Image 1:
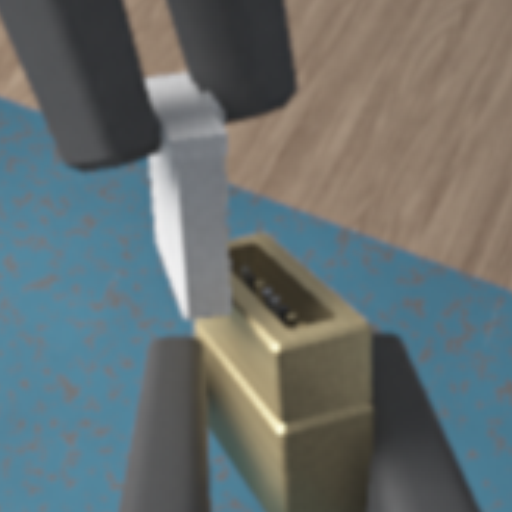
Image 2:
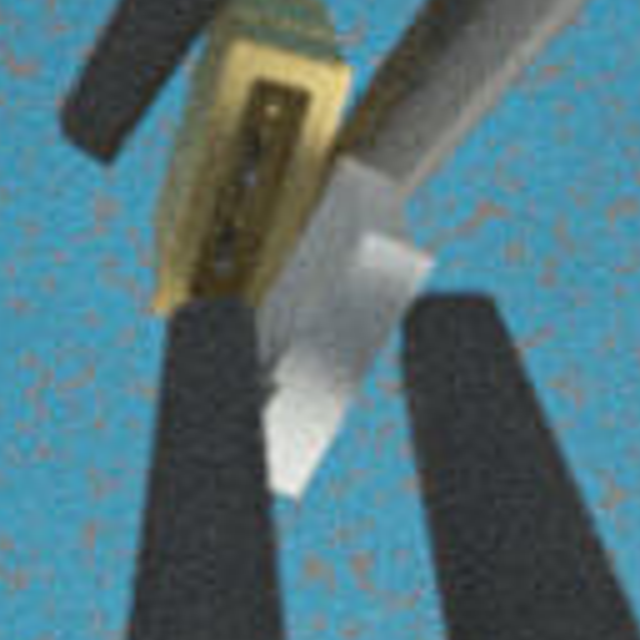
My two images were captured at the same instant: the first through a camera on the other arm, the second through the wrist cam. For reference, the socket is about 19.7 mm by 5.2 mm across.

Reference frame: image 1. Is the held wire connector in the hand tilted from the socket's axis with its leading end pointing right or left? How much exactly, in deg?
Left, 1 degree
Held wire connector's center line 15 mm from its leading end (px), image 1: (181, 139)
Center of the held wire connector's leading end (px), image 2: (314, 267)
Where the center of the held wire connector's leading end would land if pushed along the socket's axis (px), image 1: (192, 281)
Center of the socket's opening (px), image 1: (270, 282)
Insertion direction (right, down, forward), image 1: [0.13, 0.89, 0.43]
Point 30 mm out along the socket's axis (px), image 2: (268, 366)
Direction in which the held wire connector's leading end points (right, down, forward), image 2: [0.11, -0.36, 0.93]
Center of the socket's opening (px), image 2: (247, 196)

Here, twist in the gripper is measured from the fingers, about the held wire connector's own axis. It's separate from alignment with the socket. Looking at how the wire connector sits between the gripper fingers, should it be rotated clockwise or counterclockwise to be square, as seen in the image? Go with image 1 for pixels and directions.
Counterclockwise

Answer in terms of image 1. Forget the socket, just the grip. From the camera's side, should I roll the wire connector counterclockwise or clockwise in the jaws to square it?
counterclockwise
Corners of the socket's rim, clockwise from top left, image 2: (252, 73), (316, 90), (243, 312), (183, 296)
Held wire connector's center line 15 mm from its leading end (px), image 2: (327, 347)

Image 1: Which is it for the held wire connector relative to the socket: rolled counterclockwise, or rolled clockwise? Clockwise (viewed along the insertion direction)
Clockwise

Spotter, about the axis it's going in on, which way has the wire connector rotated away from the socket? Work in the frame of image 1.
Clockwise
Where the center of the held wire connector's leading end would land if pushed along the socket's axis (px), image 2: (314, 265)

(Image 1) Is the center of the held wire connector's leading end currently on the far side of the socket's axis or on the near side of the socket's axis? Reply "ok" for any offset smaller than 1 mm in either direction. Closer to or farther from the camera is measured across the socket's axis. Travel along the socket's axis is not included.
Far side

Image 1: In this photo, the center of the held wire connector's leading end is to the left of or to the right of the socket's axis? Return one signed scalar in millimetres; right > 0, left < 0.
-7.9
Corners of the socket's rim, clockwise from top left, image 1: (211, 251), (255, 241), (339, 317), (287, 331)
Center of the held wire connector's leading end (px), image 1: (191, 276)
